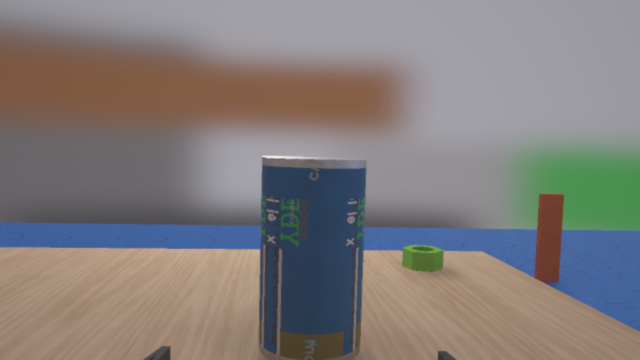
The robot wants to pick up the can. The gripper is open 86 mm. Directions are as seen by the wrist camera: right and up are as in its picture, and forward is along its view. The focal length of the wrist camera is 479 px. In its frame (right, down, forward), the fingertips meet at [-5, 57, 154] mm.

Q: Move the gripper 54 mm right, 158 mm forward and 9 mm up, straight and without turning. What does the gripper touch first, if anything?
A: The can

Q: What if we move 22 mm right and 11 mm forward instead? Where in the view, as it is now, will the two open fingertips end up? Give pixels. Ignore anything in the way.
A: [243, 343] and [492, 348]

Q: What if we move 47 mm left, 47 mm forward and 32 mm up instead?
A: [94, 238] and [299, 242]
